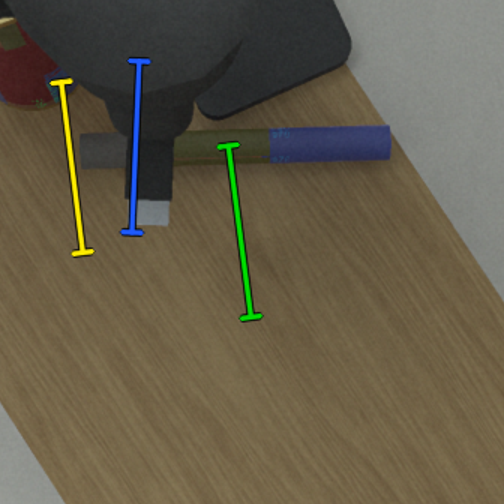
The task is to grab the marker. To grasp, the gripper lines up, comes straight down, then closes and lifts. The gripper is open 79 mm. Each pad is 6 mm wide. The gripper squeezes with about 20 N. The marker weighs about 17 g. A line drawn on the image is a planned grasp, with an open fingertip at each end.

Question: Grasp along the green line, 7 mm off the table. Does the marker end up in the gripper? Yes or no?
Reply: No
